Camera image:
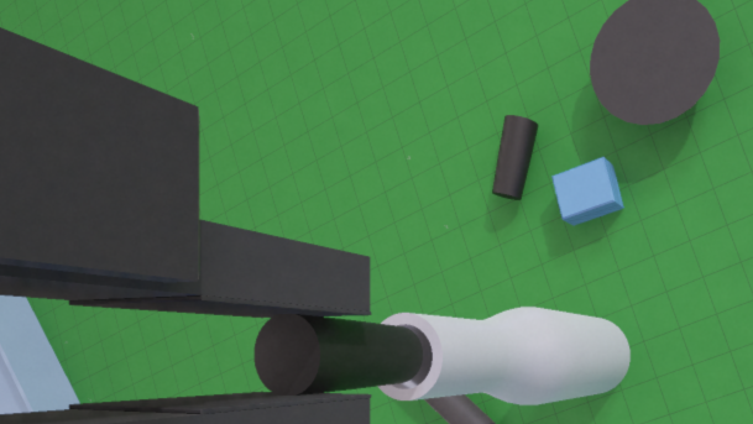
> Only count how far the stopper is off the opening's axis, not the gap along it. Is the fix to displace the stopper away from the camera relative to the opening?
Yes
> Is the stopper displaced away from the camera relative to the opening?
No
